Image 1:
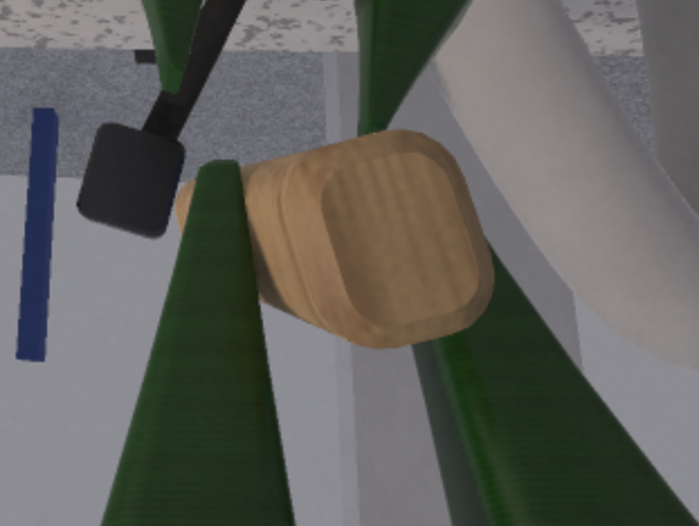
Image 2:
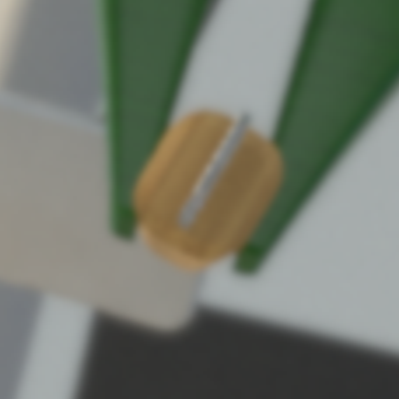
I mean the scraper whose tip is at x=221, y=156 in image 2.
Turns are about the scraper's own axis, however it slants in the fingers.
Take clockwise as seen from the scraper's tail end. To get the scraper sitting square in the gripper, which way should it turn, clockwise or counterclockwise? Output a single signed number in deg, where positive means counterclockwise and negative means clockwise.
-13
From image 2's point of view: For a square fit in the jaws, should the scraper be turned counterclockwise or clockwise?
Counterclockwise
